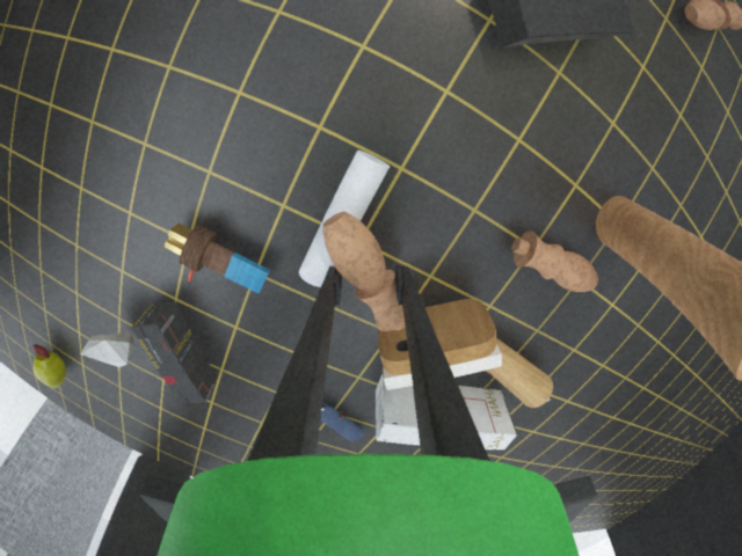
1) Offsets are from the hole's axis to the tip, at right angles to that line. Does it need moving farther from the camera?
No.
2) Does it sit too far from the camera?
Yes.
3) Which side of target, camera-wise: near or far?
Far.
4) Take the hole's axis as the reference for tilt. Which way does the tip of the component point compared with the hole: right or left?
Right
